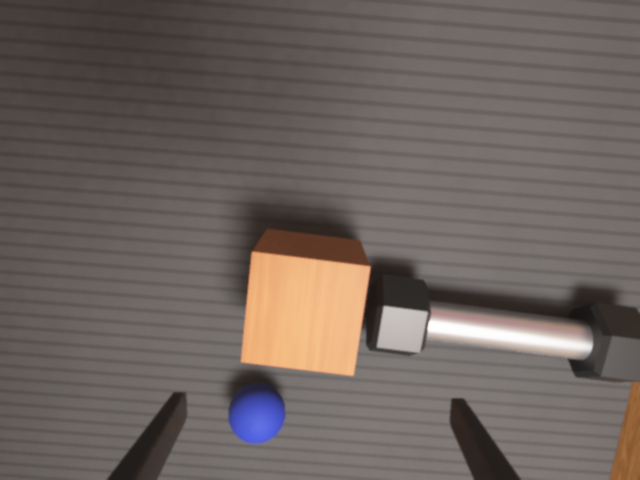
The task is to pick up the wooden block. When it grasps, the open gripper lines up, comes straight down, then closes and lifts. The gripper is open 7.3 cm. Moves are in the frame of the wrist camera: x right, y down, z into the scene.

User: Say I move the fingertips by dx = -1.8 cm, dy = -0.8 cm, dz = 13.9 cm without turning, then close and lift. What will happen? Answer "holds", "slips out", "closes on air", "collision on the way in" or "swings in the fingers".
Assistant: collision on the way in

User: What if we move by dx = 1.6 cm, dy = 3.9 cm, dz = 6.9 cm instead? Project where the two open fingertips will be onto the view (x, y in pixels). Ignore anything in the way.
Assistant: [271, 438] and [443, 442]

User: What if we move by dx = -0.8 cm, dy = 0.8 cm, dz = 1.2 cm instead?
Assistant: [172, 416] and [412, 421]

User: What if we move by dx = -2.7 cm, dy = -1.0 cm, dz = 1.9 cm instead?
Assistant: [118, 350] and [347, 355]

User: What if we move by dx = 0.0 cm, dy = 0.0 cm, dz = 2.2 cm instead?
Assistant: [206, 379] and [430, 384]

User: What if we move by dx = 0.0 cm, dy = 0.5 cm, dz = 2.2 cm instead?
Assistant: [206, 396] and [431, 401]

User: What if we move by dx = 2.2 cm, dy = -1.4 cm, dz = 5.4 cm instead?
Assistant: [282, 320] and [468, 324]

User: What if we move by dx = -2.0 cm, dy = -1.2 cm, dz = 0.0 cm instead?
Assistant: [113, 361] and [376, 366]
